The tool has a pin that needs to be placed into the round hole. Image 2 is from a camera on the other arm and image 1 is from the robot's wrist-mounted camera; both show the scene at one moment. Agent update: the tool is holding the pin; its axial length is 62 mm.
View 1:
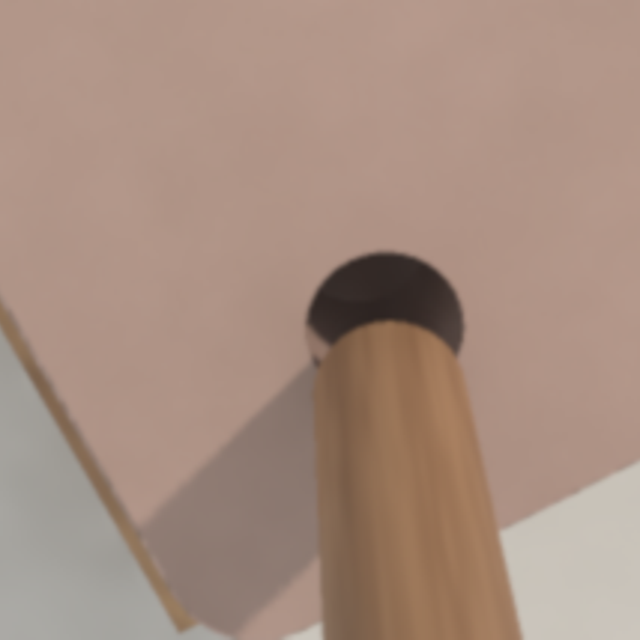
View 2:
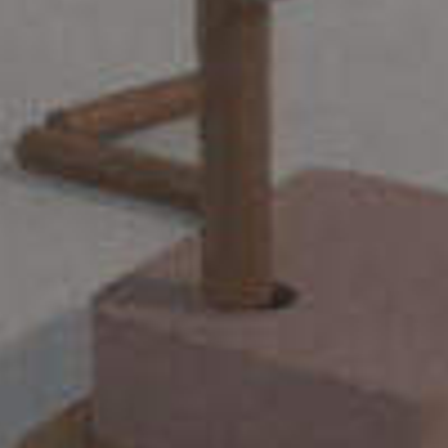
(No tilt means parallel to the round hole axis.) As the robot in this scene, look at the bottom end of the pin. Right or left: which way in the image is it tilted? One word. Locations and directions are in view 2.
right

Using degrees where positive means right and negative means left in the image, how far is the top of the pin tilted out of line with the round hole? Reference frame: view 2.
-2°

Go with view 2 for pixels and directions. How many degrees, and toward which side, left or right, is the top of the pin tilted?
2 degrees, left

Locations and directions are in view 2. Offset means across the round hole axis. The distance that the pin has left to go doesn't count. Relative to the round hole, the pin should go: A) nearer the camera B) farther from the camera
B

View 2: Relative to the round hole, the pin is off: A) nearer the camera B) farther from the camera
A

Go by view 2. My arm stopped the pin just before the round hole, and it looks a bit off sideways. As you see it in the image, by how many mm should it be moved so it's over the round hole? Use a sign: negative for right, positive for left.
-3.6 mm

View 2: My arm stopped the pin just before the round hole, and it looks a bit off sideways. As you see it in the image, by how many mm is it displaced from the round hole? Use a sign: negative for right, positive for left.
+3.6 mm

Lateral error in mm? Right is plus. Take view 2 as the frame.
-3.6 mm

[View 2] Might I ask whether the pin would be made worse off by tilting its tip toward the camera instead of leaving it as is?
Yes
